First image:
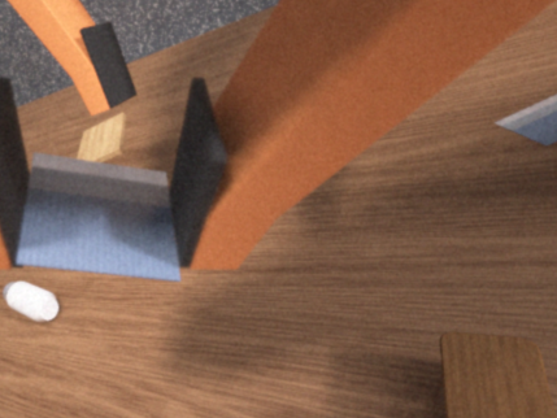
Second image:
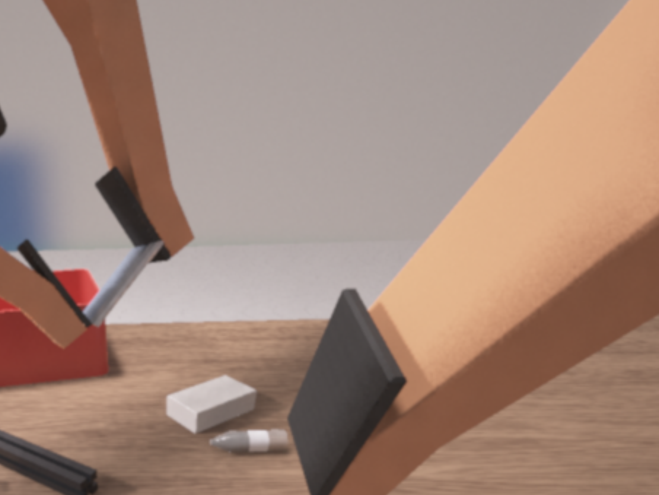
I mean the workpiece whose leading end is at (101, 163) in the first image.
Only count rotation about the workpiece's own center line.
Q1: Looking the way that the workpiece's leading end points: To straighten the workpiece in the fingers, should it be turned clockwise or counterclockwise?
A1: counterclockwise
